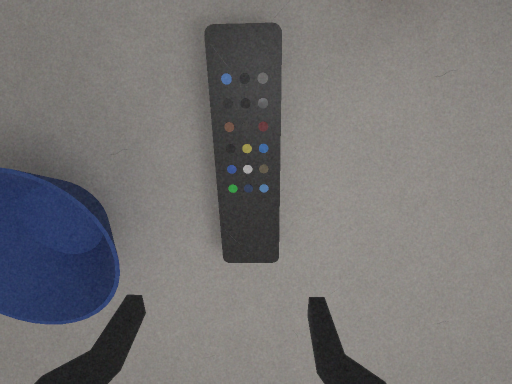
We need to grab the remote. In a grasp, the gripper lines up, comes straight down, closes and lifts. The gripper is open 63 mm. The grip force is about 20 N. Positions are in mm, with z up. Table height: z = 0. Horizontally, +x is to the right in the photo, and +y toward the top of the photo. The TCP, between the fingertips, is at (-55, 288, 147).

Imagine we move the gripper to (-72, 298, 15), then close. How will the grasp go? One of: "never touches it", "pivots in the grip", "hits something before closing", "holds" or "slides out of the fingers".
hits something before closing

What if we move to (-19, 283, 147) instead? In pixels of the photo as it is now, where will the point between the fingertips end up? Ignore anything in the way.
(319, 316)

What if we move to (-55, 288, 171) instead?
(217, 364)

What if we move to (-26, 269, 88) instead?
(288, 251)

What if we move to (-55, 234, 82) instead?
(240, 289)
